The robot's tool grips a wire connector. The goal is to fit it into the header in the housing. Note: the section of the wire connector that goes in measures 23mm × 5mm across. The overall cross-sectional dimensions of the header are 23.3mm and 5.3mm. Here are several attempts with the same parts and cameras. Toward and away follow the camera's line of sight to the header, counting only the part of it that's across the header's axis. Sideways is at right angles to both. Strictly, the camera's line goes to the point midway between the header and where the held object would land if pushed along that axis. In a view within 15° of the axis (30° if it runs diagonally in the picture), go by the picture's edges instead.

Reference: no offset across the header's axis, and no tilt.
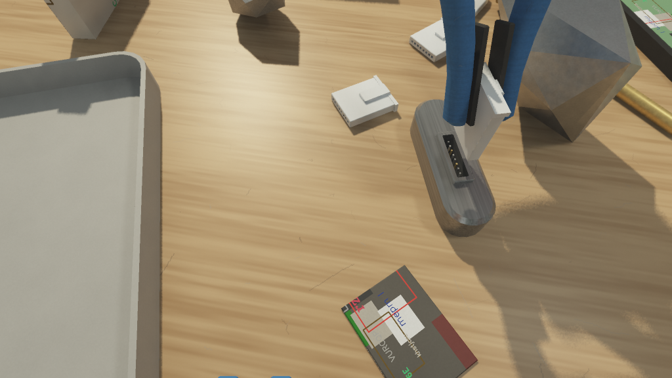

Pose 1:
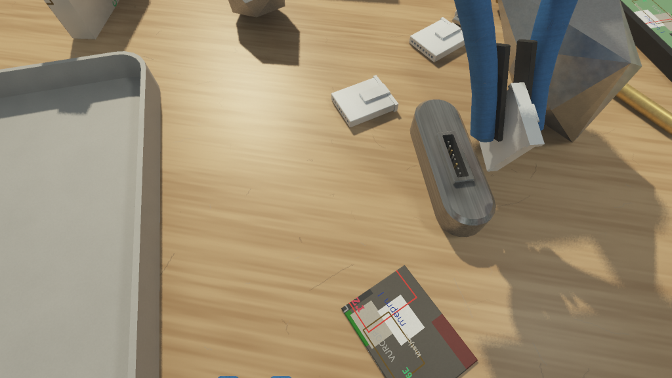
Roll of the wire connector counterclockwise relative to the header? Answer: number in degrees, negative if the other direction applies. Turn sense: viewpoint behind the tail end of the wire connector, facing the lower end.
0
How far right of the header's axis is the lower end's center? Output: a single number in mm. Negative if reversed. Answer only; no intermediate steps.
9.4
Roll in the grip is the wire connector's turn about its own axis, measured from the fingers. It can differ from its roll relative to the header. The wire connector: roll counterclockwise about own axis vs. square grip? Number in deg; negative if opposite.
-1
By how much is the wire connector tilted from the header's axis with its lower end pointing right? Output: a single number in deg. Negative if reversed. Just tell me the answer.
-12
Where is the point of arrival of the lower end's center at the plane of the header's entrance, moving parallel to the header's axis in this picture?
[479, 157]

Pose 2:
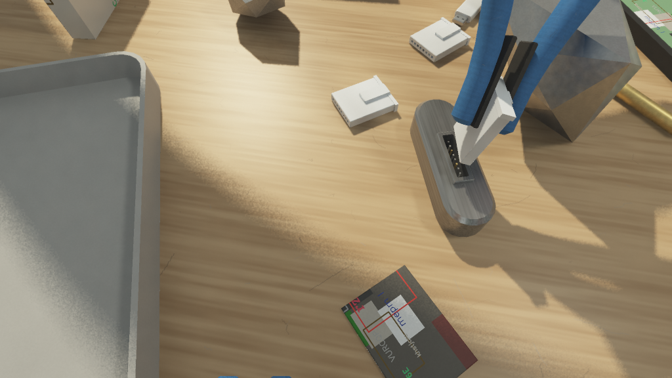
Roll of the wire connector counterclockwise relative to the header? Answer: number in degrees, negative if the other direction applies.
-14
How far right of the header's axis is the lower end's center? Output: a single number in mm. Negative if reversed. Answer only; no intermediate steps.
0.4
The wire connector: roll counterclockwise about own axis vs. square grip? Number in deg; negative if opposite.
-2
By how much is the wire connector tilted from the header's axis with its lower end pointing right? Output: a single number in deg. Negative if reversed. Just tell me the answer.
-9
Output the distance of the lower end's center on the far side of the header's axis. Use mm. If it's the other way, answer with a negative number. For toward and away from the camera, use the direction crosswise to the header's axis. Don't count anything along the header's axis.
2.4
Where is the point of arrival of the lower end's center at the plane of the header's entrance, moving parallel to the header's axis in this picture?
[457, 151]

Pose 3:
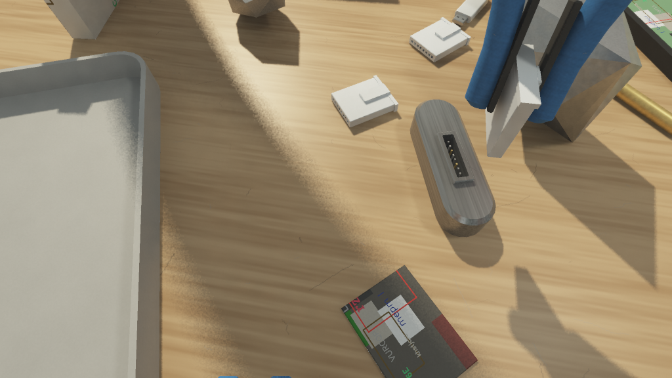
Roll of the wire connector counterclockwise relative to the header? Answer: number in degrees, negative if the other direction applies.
-18
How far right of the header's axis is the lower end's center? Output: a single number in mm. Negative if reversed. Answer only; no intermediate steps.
8.5
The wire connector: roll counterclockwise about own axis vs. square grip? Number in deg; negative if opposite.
12
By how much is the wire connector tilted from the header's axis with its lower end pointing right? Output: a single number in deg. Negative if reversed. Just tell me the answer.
1
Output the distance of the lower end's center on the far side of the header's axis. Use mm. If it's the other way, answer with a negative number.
-5.3
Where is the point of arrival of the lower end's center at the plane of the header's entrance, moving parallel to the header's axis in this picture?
[468, 172]
